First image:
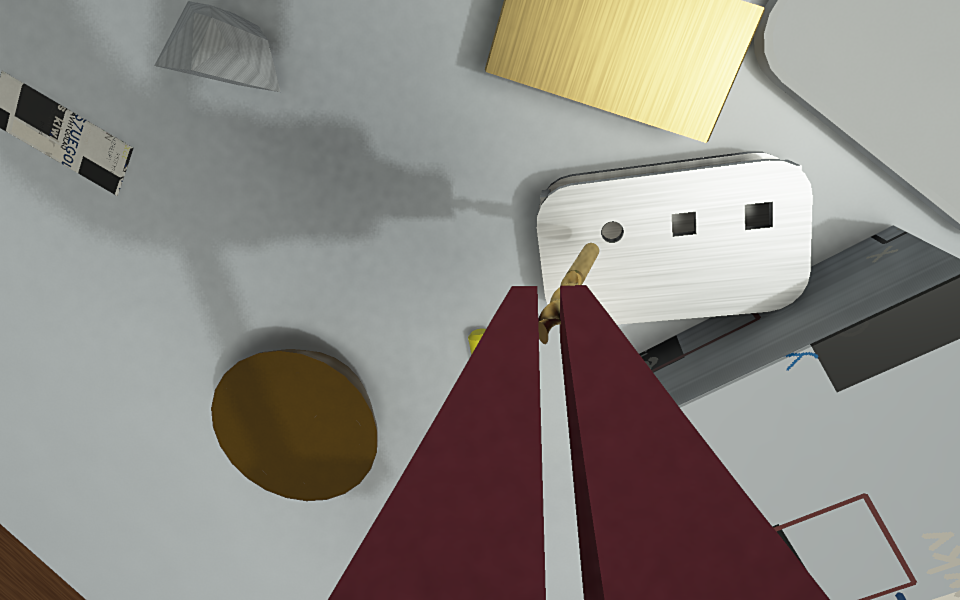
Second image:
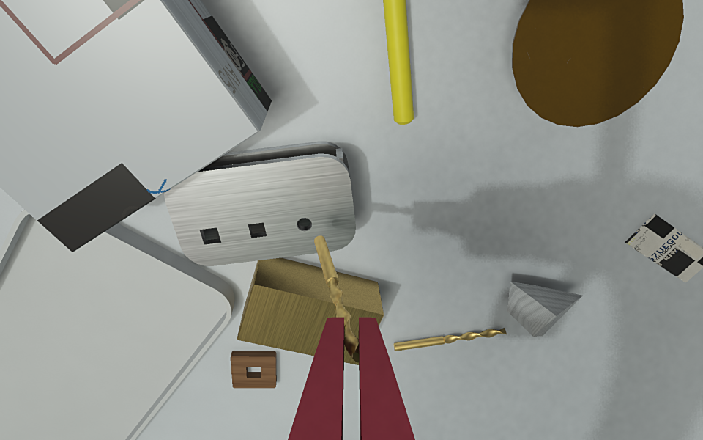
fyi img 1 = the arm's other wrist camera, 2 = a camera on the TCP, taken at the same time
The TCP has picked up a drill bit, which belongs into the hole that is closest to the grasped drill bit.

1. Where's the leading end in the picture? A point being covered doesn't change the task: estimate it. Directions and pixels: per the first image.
(591, 250)

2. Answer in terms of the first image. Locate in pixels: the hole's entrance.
(612, 232)

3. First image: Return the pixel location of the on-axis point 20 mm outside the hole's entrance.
(616, 249)

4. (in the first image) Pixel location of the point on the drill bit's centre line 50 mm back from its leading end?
(560, 302)

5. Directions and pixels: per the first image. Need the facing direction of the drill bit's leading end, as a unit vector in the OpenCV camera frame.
[0.30, -0.31, 0.90]

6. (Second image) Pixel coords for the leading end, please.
(319, 239)

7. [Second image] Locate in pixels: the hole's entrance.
(304, 224)

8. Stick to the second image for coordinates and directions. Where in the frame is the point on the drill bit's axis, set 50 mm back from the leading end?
(343, 315)

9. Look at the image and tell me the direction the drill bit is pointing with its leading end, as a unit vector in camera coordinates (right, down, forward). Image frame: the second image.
[-0.23, -0.49, 0.84]

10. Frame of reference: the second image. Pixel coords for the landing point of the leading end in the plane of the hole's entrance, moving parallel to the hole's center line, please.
(319, 221)

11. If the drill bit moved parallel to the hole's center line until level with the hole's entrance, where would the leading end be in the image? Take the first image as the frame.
(589, 236)

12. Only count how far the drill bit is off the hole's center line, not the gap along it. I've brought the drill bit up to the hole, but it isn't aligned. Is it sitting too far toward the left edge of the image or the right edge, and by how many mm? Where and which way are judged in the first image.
The left edge, 7 mm

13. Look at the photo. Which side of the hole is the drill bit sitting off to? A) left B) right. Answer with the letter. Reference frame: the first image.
A

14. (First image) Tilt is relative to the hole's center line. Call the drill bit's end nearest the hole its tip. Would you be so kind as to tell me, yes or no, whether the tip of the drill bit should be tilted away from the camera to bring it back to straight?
No

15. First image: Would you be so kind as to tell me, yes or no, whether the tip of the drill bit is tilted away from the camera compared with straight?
Yes

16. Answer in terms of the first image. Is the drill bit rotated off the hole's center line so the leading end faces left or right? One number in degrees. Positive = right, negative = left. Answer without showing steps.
9

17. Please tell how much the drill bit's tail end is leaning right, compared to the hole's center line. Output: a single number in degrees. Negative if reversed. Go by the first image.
-9

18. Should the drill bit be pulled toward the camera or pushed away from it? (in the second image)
pushed

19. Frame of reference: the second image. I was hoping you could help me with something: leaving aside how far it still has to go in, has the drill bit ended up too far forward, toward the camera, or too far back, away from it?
forward
